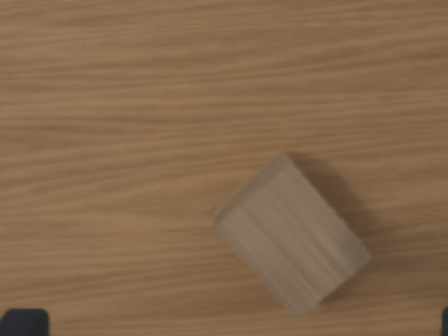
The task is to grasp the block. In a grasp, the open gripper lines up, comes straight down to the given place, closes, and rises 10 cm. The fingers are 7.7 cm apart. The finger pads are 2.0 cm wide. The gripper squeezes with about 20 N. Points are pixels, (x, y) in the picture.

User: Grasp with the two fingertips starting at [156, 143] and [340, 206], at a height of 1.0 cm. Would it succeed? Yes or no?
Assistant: No
